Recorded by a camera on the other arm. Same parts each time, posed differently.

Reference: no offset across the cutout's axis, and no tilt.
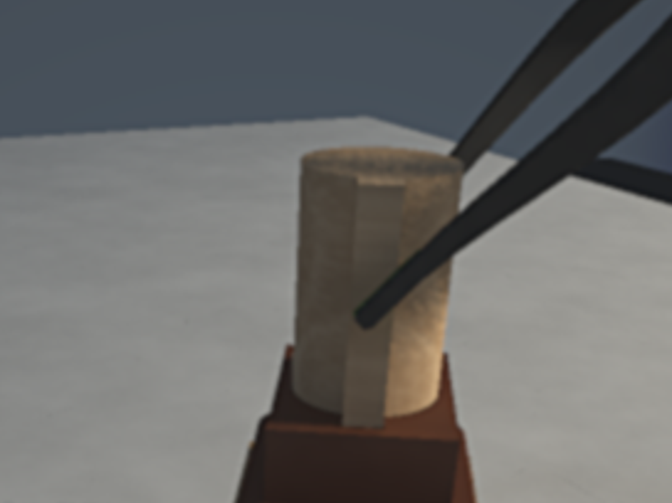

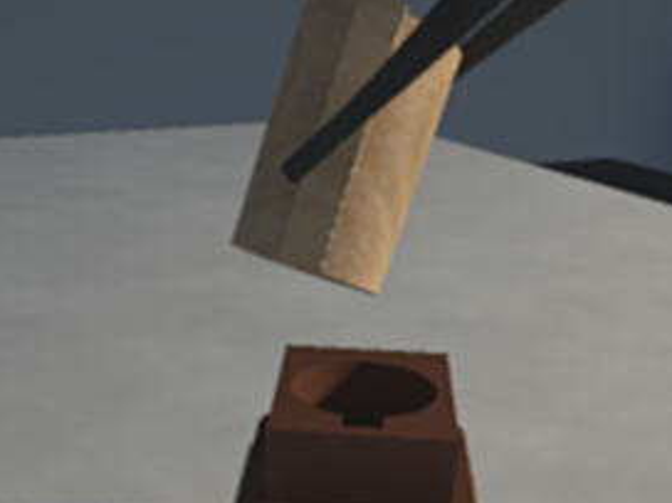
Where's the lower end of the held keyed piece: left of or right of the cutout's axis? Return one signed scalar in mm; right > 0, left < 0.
-18.6
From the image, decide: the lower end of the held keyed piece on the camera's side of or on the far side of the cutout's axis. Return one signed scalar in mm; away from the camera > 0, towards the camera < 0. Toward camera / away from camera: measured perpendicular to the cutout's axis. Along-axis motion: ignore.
-2.6
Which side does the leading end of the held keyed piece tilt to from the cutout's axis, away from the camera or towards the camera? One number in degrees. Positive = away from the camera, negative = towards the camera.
-19
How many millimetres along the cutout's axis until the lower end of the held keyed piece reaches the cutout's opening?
33.7 mm

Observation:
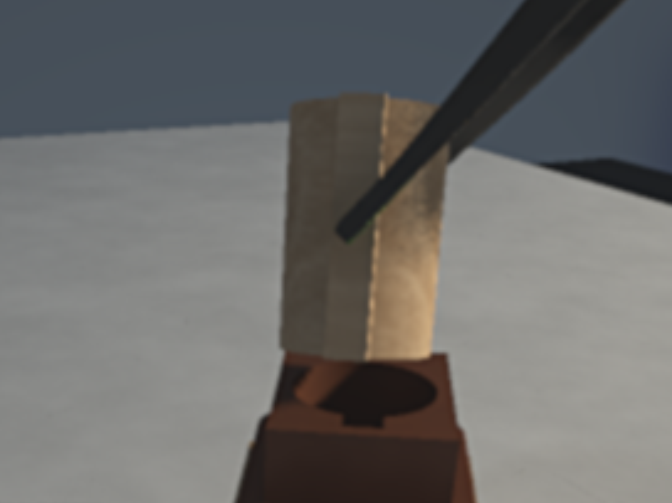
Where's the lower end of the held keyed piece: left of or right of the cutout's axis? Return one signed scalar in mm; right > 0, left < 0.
-3.7
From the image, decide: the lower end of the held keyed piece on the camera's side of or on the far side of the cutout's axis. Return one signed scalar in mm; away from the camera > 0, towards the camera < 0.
-5.4
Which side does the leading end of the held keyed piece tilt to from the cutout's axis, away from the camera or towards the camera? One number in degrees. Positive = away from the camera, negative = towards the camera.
-15
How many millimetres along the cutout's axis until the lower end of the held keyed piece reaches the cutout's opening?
12.8 mm
